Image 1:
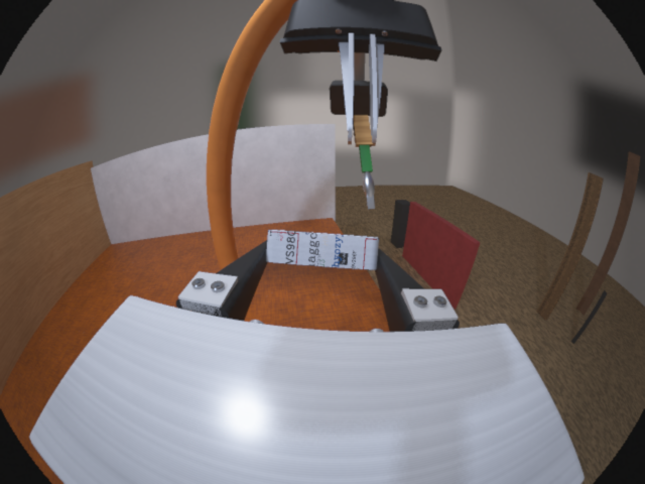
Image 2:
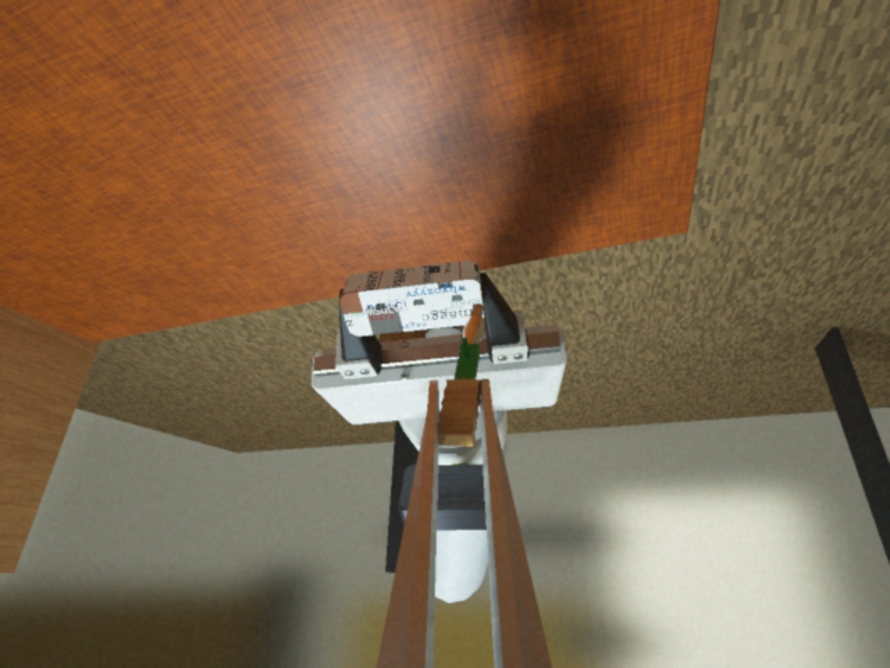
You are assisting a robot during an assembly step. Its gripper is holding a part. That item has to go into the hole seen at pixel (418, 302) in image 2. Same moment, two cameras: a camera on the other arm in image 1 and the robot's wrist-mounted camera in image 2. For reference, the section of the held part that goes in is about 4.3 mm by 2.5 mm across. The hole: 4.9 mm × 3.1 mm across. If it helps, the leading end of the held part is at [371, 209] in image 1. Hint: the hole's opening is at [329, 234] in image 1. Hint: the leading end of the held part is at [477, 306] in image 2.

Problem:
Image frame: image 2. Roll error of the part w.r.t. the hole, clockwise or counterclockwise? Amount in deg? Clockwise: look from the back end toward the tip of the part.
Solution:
Unclear from this view: probably between 5° clockwise and 30° counterclockwise. I'd look again from closer, or from another side.
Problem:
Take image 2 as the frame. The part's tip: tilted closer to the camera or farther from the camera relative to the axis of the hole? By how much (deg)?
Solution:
Closer, 5°
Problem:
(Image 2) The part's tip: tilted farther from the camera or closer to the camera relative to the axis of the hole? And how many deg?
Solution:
Closer, 5°
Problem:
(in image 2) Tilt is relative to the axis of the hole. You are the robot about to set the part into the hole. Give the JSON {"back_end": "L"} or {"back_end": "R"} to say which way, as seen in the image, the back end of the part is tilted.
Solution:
{"back_end": "L"}
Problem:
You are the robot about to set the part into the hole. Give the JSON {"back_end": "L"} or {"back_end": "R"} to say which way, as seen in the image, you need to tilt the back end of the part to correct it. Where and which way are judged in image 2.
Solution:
{"back_end": "R"}
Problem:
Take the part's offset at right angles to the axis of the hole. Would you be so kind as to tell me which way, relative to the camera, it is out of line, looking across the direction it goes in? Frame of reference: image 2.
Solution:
Toward the camera
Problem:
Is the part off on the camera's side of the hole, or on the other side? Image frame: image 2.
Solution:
the camera's side
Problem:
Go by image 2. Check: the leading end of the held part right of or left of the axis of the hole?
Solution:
Right
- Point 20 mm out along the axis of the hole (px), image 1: [331, 198]
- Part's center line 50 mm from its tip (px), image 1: [361, 129]
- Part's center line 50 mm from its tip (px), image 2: [459, 413]
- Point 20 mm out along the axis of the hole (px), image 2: [415, 331]
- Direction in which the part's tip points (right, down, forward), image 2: [0.14, -0.65, 0.74]
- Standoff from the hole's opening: 17.1 mm
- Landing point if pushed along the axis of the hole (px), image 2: [475, 282]
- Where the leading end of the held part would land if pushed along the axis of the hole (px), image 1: [369, 238]
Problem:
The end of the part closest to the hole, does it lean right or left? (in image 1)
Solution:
It leans right.
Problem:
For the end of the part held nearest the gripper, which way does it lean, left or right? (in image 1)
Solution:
left
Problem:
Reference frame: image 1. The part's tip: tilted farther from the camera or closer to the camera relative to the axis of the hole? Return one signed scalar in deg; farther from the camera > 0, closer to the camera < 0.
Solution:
5
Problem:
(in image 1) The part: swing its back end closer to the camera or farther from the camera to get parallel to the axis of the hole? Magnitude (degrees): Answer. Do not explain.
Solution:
Farther, 5°
